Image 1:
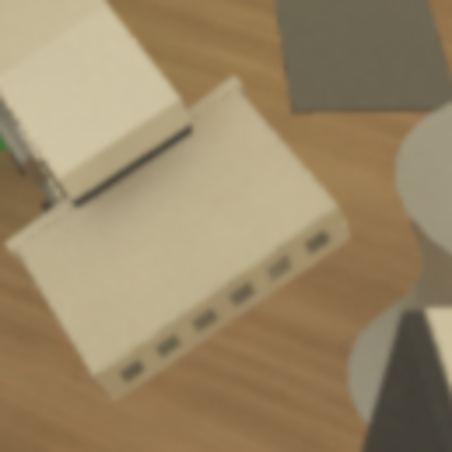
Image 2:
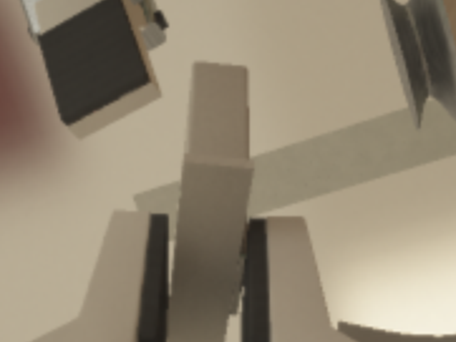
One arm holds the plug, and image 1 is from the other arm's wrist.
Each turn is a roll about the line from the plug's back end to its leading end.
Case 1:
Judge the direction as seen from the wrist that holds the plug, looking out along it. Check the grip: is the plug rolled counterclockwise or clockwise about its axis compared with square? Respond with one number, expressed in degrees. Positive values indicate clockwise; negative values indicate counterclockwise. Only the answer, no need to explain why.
4
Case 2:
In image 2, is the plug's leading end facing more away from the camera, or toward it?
Away
